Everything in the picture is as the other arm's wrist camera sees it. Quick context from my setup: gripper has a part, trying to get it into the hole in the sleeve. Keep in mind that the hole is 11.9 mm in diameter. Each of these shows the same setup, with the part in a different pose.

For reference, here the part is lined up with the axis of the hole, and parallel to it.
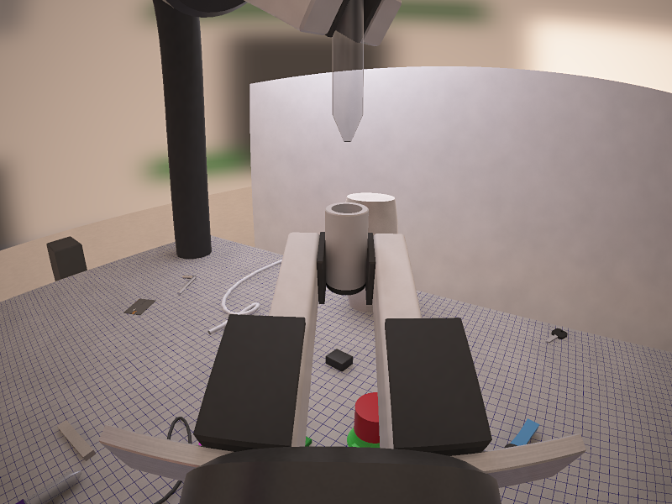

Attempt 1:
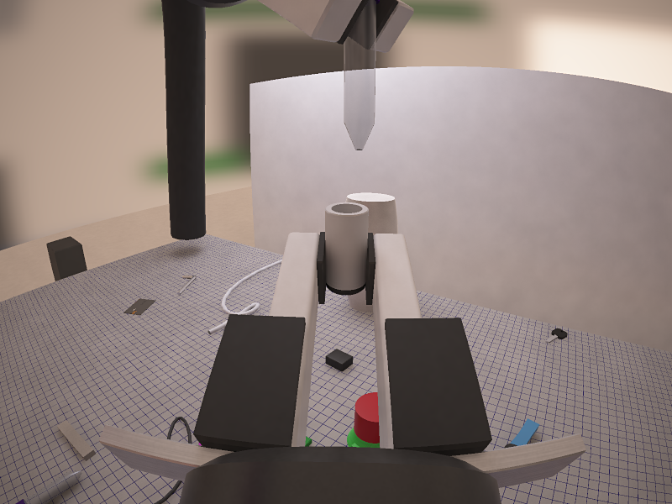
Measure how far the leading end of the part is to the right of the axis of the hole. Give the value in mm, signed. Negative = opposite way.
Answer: 4.2
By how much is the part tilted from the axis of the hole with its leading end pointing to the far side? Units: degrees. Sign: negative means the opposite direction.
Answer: 0
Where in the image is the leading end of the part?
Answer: (358, 149)
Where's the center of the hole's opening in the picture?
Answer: (346, 208)

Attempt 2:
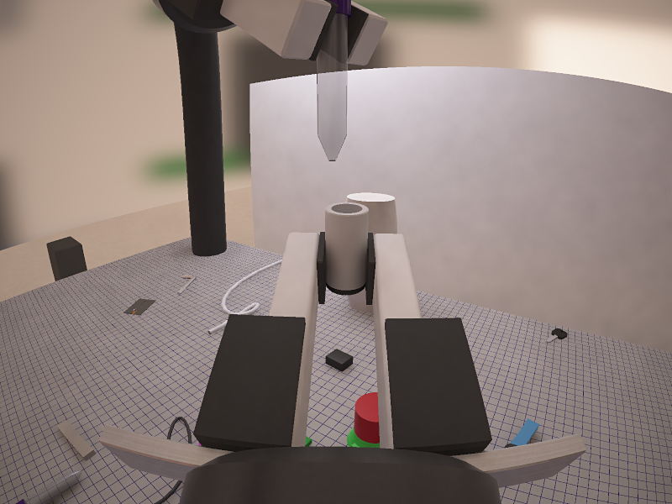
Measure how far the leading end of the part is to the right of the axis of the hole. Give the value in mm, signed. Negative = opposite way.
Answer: -5.6
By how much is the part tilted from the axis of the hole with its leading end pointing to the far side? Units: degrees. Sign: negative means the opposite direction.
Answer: 0
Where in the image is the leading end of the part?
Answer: (332, 160)
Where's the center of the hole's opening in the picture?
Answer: (346, 208)

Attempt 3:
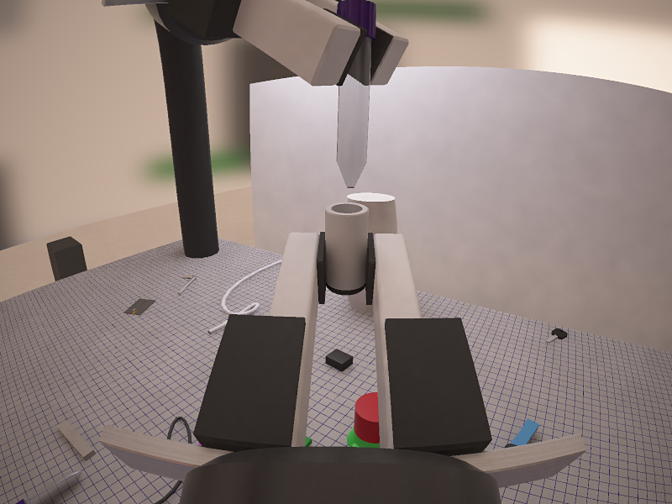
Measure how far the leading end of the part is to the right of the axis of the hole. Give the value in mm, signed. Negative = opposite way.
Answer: 1.3
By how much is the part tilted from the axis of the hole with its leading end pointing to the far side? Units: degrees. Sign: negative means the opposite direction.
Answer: -2
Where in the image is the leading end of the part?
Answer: (350, 187)
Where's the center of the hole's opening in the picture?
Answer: (346, 208)

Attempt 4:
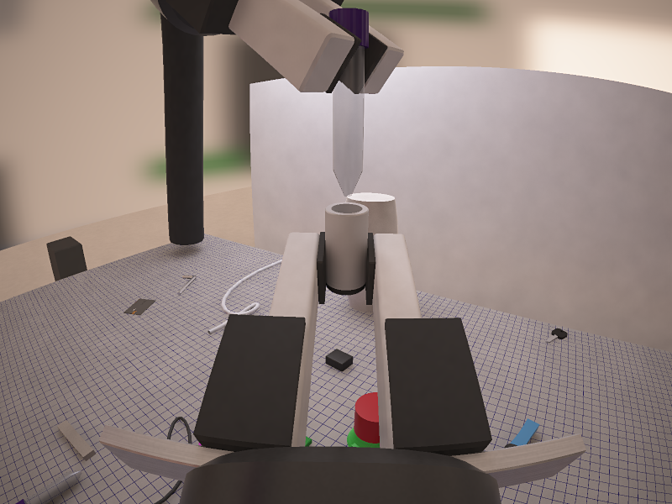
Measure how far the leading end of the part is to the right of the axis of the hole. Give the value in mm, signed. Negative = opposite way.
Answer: 0.3
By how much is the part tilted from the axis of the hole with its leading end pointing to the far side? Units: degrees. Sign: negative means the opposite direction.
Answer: 0
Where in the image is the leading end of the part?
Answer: (347, 195)
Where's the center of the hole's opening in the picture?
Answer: (346, 208)

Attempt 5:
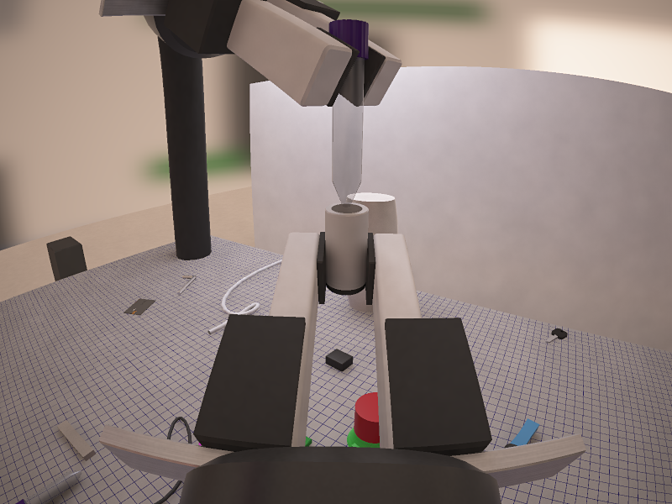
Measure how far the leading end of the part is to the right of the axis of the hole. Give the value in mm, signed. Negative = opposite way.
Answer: -0.2
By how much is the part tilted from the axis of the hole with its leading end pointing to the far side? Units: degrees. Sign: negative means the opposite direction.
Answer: 0
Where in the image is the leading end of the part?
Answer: (346, 206)
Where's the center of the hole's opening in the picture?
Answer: (346, 208)

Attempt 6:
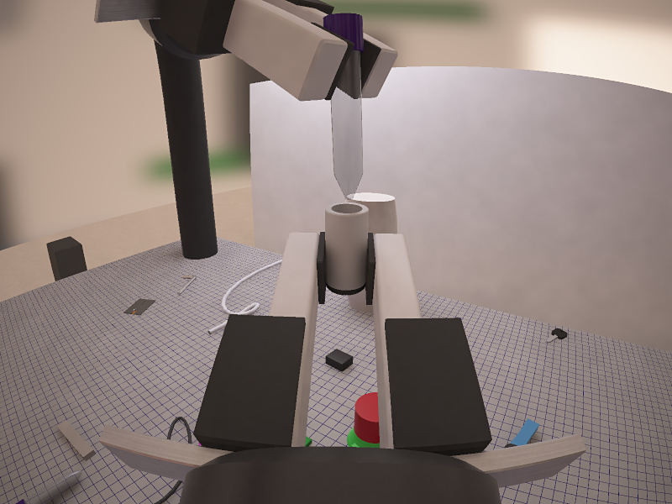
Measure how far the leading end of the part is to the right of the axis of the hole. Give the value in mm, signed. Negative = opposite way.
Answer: 0.9
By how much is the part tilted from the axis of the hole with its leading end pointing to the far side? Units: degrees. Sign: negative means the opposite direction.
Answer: 0
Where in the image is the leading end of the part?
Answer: (349, 198)
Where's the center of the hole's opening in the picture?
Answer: (346, 208)

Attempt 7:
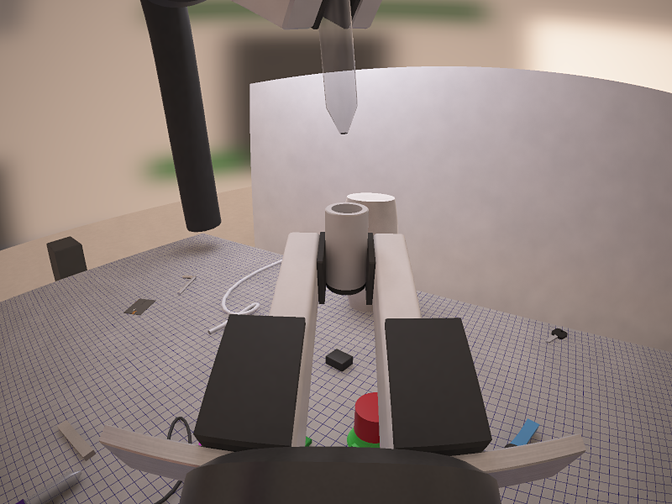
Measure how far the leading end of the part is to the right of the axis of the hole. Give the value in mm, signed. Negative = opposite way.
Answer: -1.3
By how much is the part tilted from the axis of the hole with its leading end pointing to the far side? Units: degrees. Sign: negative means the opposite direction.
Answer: 8
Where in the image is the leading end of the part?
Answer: (343, 133)
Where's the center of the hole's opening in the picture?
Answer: (346, 208)
